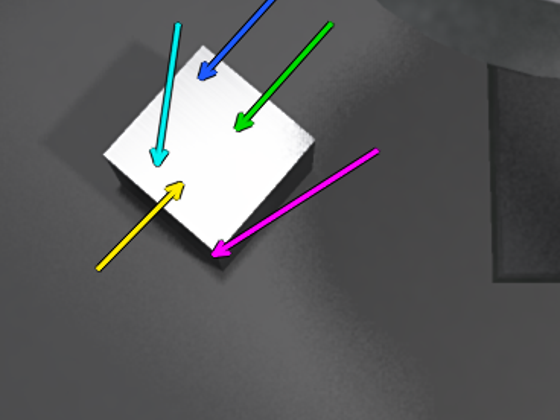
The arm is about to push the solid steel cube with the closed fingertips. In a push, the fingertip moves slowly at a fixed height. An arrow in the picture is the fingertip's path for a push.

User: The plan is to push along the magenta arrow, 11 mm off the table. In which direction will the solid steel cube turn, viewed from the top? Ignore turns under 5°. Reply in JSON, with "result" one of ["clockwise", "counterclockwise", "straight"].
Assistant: {"result": "clockwise"}
